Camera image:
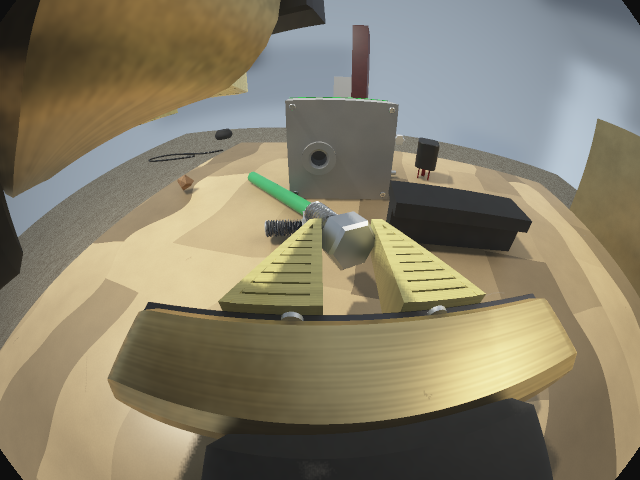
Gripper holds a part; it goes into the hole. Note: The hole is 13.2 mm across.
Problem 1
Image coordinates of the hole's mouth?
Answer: x=318, y=159
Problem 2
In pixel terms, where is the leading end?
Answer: x=314, y=212
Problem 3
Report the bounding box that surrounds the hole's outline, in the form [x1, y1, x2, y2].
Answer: [310, 151, 326, 166]
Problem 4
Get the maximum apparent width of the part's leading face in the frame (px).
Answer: 24 px
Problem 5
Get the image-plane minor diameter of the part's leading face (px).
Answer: 20 px
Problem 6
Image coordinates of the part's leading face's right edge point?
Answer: x=325, y=210
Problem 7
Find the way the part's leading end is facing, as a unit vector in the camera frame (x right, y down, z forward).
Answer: [-0.43, -0.43, 0.79]
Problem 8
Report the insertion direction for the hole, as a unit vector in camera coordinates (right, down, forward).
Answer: [0.00, -0.59, 0.81]
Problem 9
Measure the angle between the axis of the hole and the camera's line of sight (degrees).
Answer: 17°
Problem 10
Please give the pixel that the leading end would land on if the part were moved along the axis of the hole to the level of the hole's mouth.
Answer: x=316, y=157
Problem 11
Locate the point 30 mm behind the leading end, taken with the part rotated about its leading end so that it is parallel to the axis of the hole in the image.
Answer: x=313, y=252
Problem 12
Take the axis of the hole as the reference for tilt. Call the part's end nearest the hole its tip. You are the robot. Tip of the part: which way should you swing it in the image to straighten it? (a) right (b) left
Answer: a
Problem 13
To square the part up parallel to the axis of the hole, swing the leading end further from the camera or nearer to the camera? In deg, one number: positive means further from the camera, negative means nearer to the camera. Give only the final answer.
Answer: -8
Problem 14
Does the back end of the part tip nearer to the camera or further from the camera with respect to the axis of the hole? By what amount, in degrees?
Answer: nearer, 8°
